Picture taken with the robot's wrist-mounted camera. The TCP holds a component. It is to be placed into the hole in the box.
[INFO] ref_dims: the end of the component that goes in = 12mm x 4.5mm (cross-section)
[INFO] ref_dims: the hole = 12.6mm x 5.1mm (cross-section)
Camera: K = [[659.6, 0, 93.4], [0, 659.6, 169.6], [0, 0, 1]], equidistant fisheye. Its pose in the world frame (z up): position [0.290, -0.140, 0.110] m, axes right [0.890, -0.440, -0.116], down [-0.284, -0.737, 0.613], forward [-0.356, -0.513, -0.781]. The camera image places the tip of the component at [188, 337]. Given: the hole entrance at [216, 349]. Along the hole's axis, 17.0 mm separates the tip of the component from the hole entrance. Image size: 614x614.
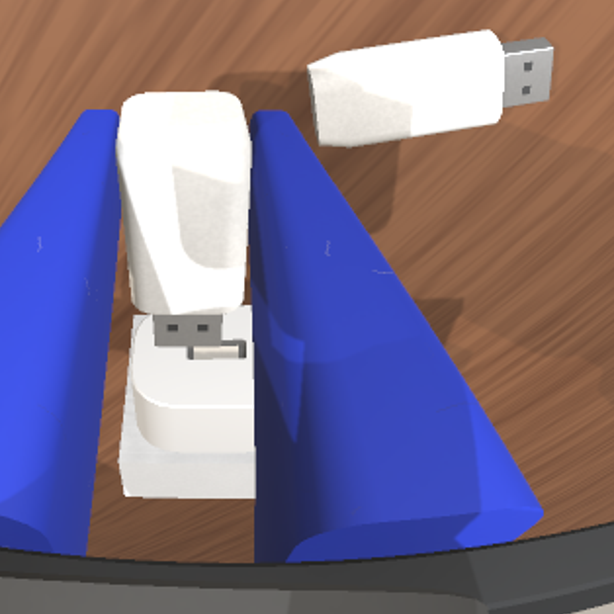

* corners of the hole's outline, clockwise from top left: [186, 340], [245, 339], [246, 358], [186, 359]
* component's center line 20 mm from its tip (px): [186, 261]
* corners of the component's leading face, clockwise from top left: [156, 328], [221, 327], [221, 347], [154, 347]
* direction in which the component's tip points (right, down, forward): [0.11, 0.79, 0.60]
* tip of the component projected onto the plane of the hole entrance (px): [188, 388]
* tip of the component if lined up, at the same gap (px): [218, 296]
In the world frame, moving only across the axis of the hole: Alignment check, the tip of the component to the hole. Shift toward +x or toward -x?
+x
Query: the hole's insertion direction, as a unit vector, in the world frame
[-0.34, -0.94, 0.00]
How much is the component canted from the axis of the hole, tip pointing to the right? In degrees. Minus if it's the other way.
0
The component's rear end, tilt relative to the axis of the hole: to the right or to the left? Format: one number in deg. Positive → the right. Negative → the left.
0
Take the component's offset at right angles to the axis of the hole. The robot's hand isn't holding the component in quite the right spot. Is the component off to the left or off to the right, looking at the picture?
It's off to the left.
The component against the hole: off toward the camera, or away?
toward the camera
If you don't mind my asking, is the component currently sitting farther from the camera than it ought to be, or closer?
closer
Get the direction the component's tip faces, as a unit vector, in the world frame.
[-0.34, -0.94, 0.00]
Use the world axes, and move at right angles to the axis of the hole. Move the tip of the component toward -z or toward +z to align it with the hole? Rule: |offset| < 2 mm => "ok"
-z
